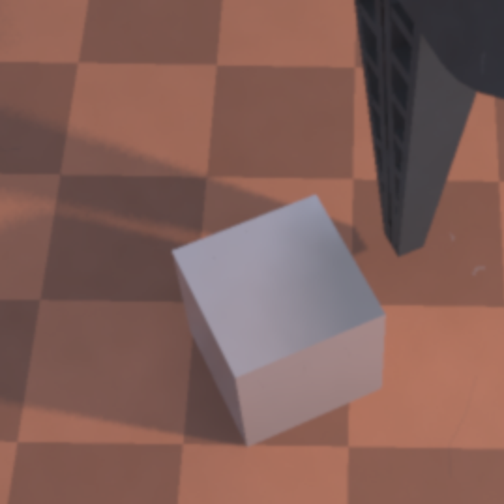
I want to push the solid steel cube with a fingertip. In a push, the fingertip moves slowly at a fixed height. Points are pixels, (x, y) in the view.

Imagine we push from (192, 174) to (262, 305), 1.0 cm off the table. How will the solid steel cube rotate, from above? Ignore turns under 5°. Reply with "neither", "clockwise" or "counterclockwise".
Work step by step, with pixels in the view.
In the view, it goes mostly down.
The center of mass is at (281, 322). Projected to the push's height, it's at (283, 342).
The push's line passes through the center of mass.
Pushing down, through the center of mass, slides it with almost no turn.
Answer: neither
